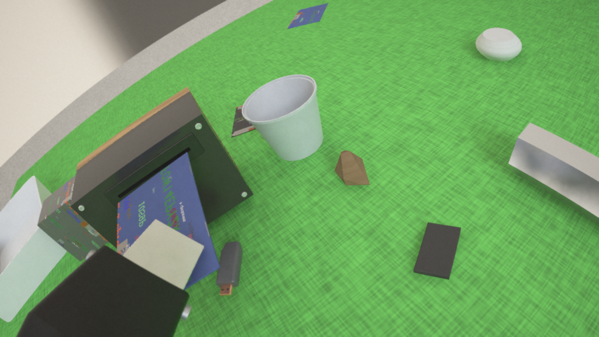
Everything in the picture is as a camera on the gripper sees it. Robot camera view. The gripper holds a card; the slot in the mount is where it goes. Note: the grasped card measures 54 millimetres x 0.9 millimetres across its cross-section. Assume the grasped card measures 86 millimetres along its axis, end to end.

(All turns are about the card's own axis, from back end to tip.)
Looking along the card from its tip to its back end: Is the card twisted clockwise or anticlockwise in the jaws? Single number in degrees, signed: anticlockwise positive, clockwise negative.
30
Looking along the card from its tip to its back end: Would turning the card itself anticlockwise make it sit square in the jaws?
no
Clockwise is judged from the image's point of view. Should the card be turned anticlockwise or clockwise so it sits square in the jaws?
anticlockwise
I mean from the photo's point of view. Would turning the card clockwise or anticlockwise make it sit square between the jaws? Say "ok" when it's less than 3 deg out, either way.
anticlockwise
